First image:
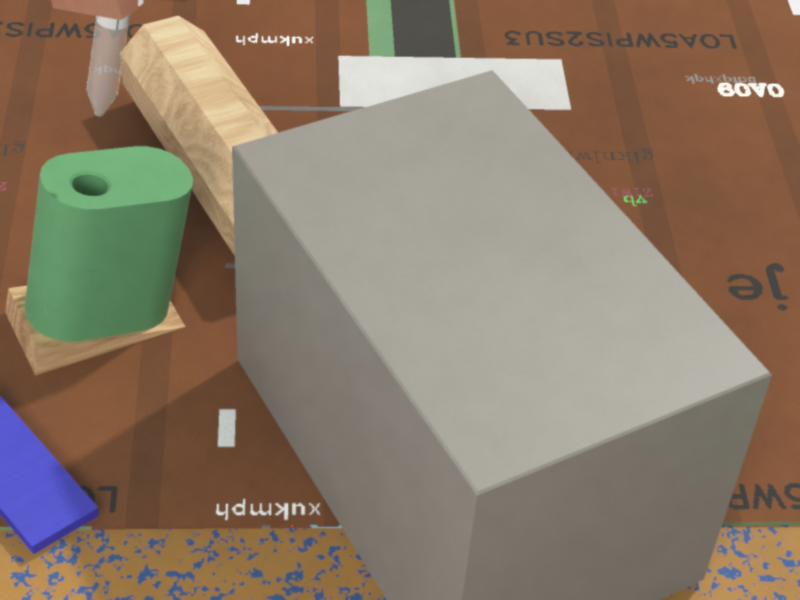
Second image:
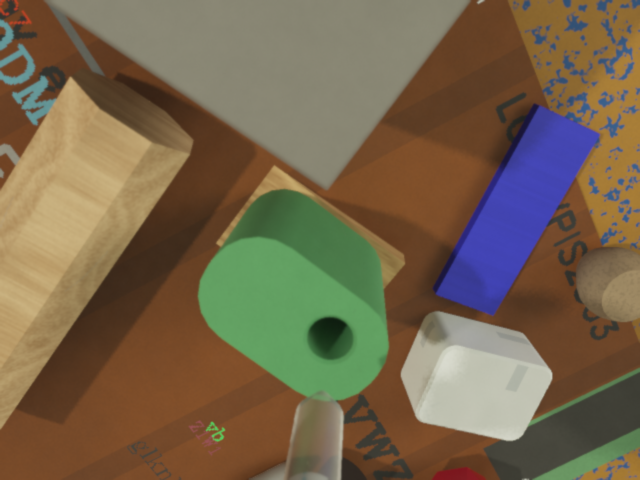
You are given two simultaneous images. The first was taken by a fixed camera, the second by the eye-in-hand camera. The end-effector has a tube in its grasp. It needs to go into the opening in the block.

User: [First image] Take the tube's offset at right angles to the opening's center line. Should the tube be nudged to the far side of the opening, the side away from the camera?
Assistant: No

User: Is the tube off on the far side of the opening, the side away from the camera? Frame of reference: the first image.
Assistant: Yes

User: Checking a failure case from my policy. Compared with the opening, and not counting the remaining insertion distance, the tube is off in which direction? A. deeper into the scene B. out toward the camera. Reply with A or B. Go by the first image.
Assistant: A
